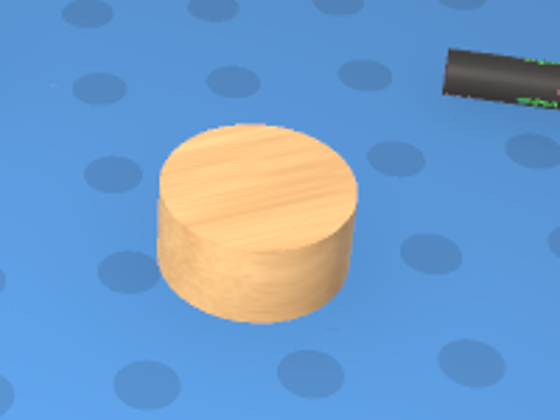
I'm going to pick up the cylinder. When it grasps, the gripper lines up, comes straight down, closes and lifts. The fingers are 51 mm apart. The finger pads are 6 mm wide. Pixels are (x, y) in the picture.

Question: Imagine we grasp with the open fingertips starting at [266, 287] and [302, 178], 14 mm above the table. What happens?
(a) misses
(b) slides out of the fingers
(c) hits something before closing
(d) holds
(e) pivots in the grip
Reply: c
